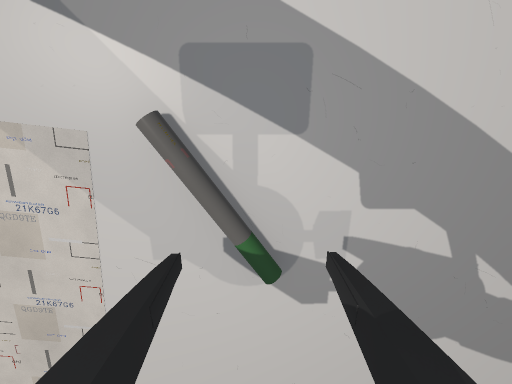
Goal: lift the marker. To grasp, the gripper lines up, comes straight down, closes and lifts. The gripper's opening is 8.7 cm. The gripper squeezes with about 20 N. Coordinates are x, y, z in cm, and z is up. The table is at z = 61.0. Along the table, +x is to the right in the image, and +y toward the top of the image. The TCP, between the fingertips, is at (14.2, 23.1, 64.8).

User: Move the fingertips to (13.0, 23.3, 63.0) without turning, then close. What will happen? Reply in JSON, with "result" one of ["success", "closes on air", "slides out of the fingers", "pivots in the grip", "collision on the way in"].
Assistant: {"result": "closes on air"}
